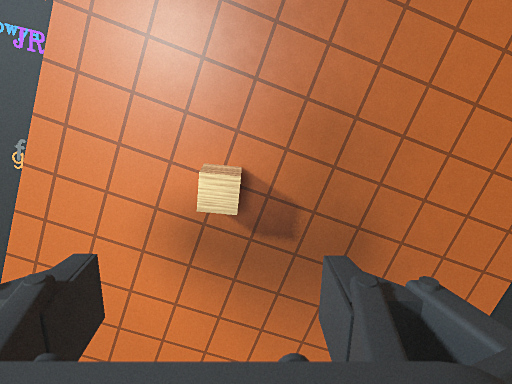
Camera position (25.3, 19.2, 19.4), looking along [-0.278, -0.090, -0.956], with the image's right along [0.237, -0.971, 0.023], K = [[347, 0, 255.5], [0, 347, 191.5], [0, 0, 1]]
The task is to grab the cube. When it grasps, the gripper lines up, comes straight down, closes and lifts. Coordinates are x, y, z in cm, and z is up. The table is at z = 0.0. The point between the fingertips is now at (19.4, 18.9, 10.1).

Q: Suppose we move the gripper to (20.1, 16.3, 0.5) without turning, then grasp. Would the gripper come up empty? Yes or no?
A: Yes
